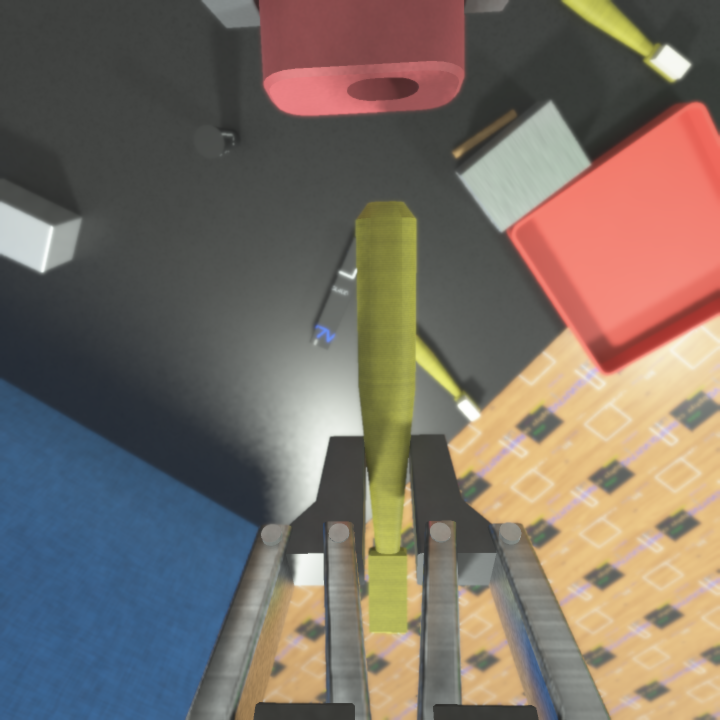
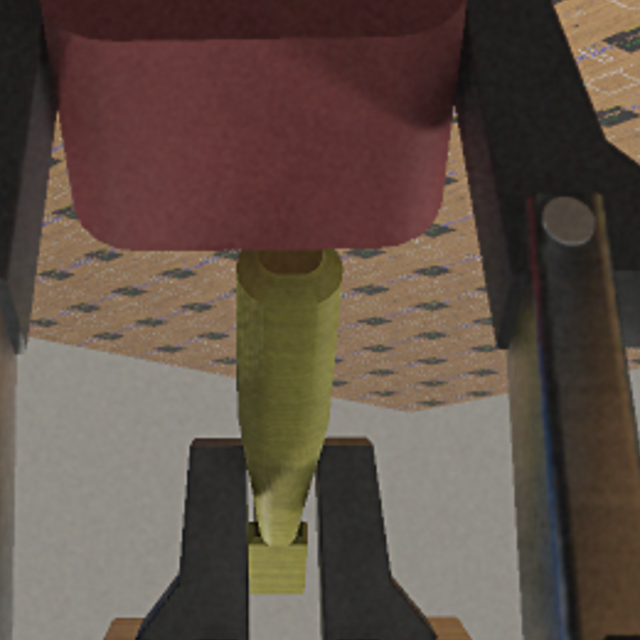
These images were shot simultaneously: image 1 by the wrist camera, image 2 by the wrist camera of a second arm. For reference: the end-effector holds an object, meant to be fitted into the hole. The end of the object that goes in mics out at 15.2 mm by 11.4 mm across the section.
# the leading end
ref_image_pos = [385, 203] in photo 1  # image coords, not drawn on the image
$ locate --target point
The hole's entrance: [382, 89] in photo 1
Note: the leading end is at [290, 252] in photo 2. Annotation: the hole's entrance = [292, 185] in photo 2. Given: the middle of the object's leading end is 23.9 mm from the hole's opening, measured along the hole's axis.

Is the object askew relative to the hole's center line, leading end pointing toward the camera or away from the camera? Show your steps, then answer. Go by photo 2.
Leading end at [290, 252]
50 mm back along its center line: [283, 421]
If it were straight, that would be at [289, 436]
The difference has a component of 14.3 px away from the camera
At about 5.98 px/mm, that's 14.3 / 5.98 = 2.4 mm
Its back end leans asin(2.4 / 50) = 3° that way, so its leading end points toward the camera
Answer: toward
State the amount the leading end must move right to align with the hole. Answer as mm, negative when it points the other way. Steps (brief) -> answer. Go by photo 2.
Leading end at [290, 252], hole at [292, 185]
Gap along the axis ≈ 23.9 mm
Pushed straight in, it lands at [290, 140]
Its miss has a component of 1.6 px left
Scale that way ≈ 7.95 px/mm
Offset = 1.6 / 7.95 = 0.2 mm
Answer: 0.2
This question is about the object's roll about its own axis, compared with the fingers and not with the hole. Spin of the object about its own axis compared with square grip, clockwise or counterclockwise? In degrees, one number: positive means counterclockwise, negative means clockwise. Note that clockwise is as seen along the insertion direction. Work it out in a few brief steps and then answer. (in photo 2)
Across its leading end, its midline runs from [258, 252] to [322, 252]
Square in the fingers, that would run from [258, 252] to [322, 252]
So it's rolled about 0°
Answer: 0
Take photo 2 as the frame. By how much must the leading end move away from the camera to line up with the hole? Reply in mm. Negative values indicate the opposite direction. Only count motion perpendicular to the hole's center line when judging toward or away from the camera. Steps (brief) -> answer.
Photo 2: leading end at [290, 252], hole at [292, 185]
Photo 1: leading end at [385, 203], hole at [382, 89]
Let g be the gap along the axis, d the offset away from photo 2's camera, and s the offset to the right in photo 2
s ≈ -0.2 mm
In photo 2 it looks 9.0 mm out along the axis: 0.61 g - 0.79 d = 9.0
In photo 1 it looks 24.8 mm out along the axis: 0.93 g + 0.36 d - 0.01 s = 24.8
Solving: g = 23.9 mm, d = 7.1 mm
Answer: -7.1
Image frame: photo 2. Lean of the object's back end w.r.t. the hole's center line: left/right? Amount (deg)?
1° left
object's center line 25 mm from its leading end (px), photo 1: [386, 304]
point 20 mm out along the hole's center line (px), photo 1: [385, 180]
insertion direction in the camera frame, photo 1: [-0.03, -0.99, -0.13]
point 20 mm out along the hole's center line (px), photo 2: [291, 280]
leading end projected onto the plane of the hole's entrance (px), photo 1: [383, 101]
